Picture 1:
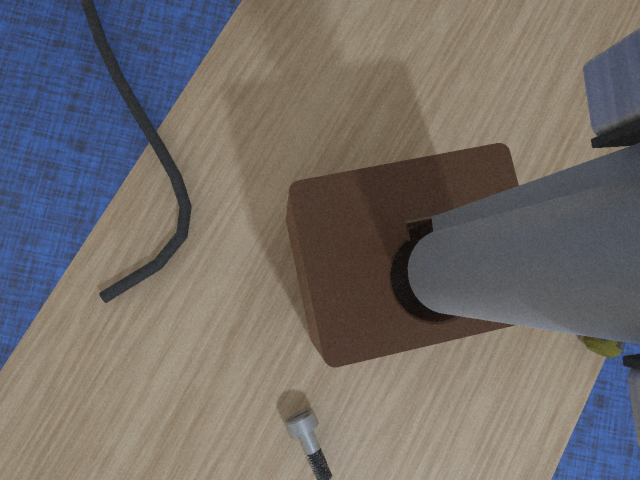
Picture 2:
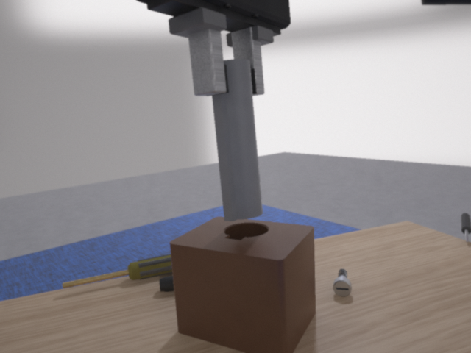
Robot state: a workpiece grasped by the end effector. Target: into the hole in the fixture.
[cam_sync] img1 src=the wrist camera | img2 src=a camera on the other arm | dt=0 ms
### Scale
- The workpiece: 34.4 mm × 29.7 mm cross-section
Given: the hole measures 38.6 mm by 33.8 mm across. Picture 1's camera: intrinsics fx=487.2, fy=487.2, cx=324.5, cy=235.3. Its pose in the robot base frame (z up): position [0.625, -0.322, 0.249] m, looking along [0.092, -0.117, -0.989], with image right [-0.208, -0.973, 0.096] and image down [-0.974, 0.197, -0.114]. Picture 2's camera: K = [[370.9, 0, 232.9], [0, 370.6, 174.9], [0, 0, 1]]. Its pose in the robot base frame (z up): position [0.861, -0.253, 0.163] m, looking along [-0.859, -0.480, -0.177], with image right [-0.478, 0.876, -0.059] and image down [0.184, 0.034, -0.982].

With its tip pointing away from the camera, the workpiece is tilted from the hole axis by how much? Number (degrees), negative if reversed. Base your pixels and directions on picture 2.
-3

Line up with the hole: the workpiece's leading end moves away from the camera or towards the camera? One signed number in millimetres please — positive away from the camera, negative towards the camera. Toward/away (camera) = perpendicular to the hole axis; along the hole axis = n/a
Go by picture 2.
0.6

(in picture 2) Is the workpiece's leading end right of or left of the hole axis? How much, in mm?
left, 1.3 mm

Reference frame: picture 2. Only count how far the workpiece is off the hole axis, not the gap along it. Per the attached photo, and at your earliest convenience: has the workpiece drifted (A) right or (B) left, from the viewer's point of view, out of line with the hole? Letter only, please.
B

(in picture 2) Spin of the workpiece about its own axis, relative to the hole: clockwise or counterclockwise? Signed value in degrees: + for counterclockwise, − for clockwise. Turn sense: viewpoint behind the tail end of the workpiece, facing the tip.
-6

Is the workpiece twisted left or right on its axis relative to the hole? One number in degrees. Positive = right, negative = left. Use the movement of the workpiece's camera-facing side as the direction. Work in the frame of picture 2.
-6

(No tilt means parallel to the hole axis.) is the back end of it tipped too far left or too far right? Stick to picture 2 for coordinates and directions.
left

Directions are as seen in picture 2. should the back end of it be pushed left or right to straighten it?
right

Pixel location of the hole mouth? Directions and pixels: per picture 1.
(435, 276)

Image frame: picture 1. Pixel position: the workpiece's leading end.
(448, 271)

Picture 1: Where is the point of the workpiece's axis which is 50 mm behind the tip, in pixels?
(530, 266)

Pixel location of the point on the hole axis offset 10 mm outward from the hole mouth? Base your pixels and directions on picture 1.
(444, 275)

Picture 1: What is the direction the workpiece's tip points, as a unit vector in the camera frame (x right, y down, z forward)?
[-0.16, 0.09, 0.98]

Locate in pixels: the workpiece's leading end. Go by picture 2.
(243, 214)

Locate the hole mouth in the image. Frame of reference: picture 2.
(246, 229)

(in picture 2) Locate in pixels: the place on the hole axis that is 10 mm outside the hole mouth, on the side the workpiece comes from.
(245, 217)

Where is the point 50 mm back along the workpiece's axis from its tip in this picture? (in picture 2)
(237, 149)

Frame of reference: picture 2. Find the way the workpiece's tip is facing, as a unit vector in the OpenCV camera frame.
[0.09, 0.99, 0.12]

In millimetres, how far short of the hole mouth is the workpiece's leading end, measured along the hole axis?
12.2 mm

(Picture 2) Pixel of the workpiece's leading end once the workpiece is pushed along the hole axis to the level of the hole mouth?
(244, 229)

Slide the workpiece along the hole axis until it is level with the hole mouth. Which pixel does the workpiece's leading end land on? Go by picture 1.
(437, 272)
